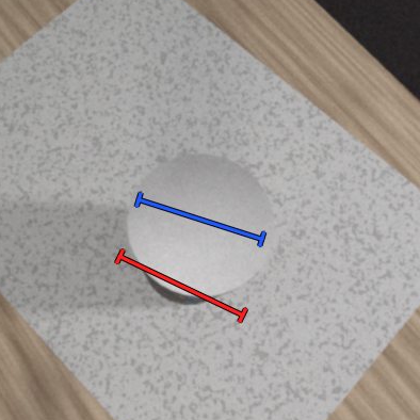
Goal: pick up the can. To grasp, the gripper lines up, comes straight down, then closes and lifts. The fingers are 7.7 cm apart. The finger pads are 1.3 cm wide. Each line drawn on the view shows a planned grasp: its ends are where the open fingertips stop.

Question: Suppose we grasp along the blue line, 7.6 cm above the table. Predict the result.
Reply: It's held firmly, and lifts cleanly.
